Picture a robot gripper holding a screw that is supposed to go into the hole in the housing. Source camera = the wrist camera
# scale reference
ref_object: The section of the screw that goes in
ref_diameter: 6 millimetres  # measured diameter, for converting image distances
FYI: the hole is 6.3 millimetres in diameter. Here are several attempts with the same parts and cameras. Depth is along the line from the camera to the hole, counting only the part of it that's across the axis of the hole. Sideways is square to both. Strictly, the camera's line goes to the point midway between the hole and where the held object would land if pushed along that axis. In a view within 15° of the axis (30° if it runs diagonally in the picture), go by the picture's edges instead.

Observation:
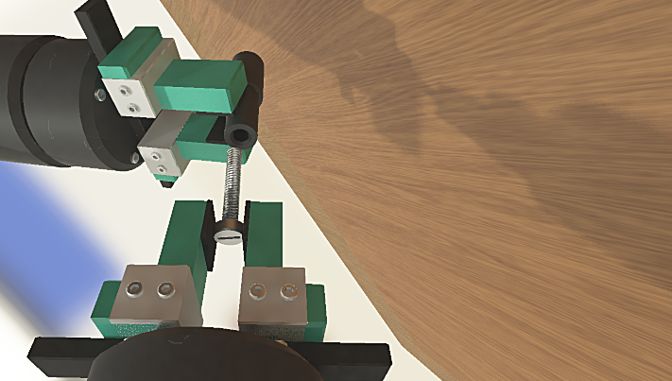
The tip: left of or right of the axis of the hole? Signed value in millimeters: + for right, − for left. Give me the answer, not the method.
-2
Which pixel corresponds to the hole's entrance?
[240, 137]
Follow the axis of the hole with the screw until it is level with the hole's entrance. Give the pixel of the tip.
[235, 147]
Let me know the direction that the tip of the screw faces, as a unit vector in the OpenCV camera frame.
[-0.01, -0.82, 0.57]

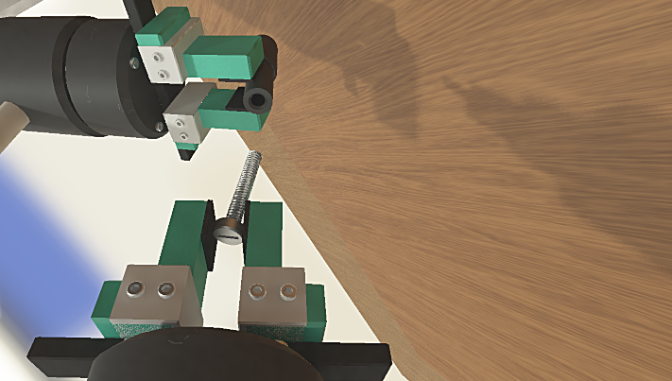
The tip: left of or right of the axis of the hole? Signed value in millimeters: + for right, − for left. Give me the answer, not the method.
1
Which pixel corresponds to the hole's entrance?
[257, 101]
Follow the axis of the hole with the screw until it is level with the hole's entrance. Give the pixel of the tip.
[258, 113]
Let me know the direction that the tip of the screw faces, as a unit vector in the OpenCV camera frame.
[0.21, -0.78, 0.59]

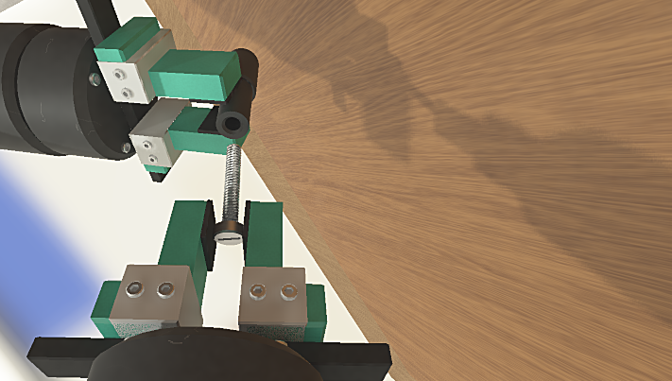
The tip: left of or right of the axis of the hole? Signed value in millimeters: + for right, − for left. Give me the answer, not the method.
2
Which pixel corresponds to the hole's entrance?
[232, 125]
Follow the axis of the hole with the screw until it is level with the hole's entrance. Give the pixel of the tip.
[235, 137]
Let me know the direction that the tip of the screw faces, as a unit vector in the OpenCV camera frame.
[-0.01, -0.86, 0.51]

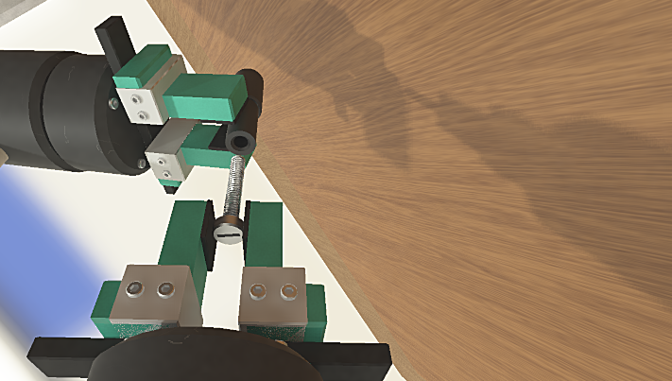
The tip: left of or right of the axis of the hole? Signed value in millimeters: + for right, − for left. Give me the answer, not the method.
0
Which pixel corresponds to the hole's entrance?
[240, 143]
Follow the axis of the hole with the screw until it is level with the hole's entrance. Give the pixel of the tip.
[240, 143]
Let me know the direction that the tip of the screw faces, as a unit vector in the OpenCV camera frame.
[0.02, -0.72, 0.69]

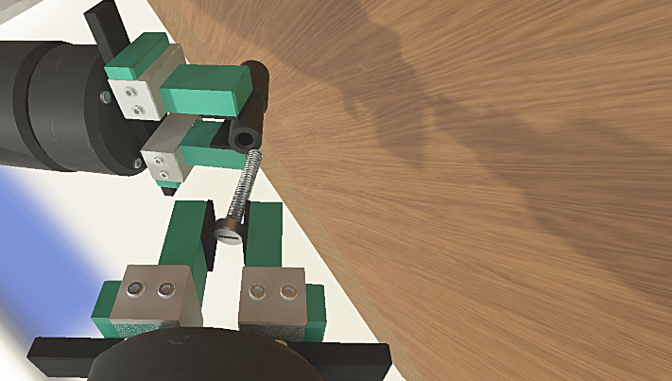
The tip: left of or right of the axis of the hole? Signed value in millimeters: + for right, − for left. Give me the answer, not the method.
5
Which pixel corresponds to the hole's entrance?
[245, 141]
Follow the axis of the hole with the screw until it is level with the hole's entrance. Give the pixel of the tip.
[256, 152]
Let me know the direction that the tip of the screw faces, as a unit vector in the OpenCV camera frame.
[0.21, -0.79, 0.57]

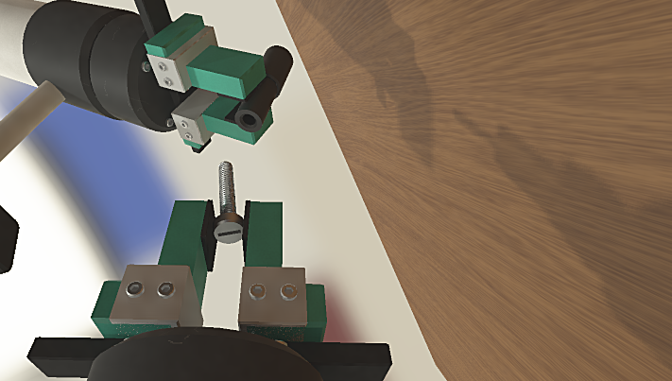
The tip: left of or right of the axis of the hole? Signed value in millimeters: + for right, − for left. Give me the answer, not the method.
0
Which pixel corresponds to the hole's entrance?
[248, 121]
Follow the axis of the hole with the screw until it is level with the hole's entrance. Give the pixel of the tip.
[248, 121]
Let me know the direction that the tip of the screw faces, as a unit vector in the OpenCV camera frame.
[-0.13, -0.64, 0.76]

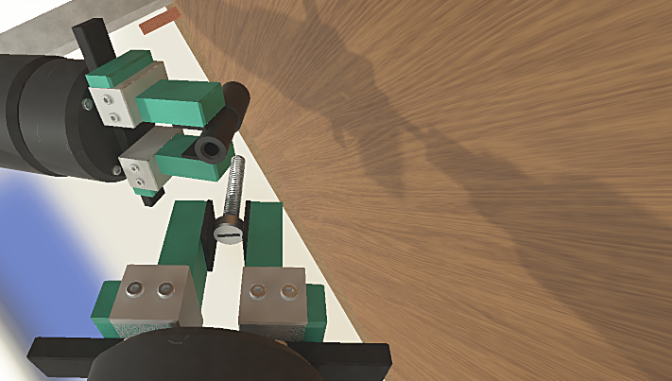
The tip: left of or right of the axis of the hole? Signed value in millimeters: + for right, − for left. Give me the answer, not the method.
12
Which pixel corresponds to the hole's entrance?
[210, 150]
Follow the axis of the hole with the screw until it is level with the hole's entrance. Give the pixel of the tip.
[238, 159]
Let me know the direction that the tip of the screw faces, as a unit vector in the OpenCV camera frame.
[0.02, -0.72, 0.69]
